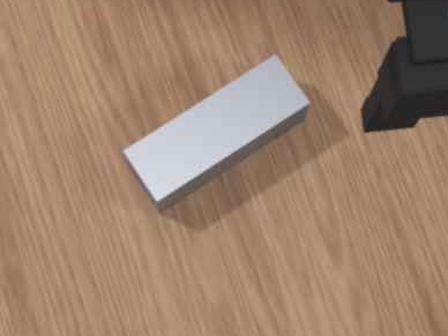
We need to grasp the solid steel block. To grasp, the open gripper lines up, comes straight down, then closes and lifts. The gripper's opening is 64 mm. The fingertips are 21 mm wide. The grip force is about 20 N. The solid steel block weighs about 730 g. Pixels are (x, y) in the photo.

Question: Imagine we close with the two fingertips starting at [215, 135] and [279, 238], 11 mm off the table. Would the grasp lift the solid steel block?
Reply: No.
